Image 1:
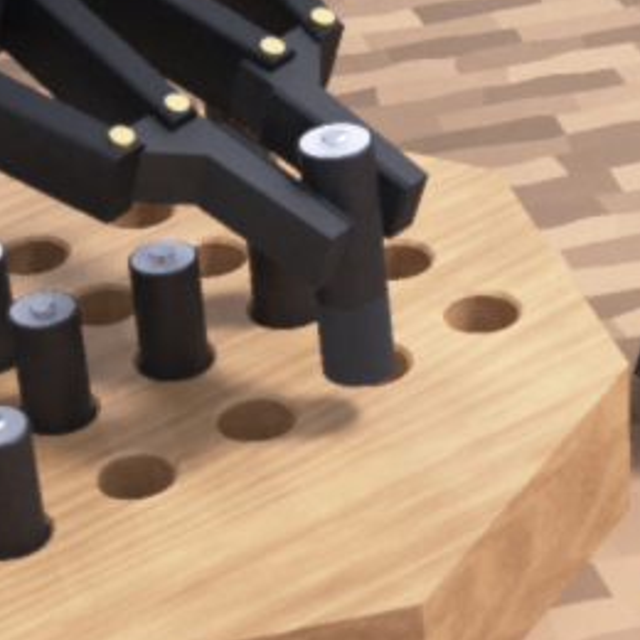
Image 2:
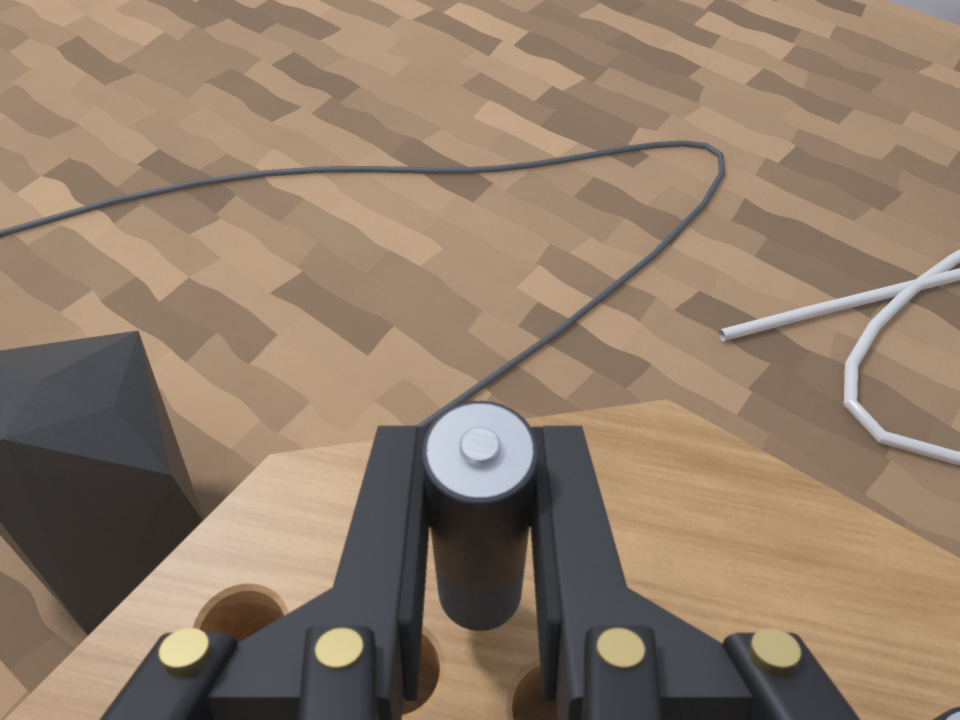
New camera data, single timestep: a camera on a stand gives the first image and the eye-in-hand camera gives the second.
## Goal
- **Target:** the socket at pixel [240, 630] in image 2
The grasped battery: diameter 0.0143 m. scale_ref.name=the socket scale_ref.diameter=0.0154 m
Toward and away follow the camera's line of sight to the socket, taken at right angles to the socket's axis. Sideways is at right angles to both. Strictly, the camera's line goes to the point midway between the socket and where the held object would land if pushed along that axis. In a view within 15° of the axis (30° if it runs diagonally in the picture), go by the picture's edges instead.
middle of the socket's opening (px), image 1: (480, 311)
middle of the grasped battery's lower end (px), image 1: (359, 368)
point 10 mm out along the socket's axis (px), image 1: (478, 269)
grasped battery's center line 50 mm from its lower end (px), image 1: (334, 140)
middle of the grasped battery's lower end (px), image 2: (480, 589)
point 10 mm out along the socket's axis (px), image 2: (227, 610)
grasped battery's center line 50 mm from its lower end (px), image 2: (479, 448)
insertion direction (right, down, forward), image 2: [0.00, 0.60, 0.80]
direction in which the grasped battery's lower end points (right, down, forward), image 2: [0.00, 0.57, 0.82]
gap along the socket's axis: 10.4 mm
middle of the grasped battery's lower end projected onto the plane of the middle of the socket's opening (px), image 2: (480, 611)
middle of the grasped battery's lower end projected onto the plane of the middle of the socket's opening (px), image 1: (362, 412)
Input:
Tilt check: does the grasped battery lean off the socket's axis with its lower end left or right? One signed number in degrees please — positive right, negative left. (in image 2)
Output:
1
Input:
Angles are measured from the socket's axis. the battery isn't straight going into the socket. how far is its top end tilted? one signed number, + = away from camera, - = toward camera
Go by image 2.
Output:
-2°
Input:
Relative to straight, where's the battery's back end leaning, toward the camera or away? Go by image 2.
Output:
It's leaning toward the camera.
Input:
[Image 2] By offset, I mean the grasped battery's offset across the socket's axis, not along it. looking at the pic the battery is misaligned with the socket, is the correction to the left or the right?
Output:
to the left
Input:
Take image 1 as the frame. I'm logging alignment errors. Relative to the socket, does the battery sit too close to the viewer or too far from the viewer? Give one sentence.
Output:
It sits too close to the viewer.
